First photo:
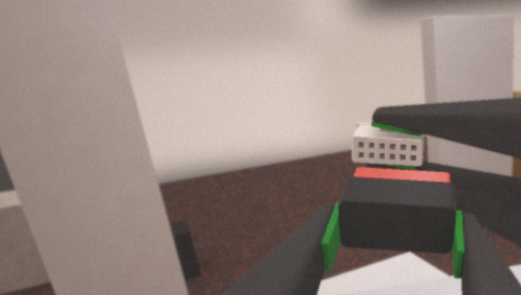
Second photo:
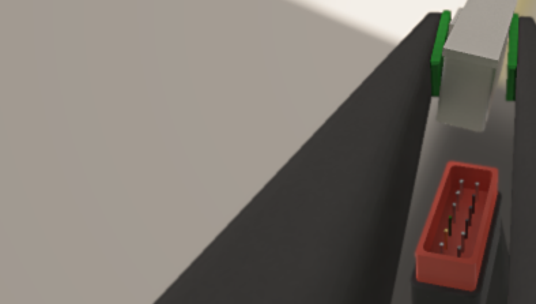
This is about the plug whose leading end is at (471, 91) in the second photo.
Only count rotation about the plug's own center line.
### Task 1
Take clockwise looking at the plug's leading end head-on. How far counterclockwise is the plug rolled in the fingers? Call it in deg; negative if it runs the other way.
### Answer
7

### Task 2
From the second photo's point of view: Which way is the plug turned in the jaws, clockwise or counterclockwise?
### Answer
Clockwise

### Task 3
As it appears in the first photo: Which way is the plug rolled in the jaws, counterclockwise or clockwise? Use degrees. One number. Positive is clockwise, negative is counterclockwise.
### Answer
-7

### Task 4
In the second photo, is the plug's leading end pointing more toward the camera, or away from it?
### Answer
Away
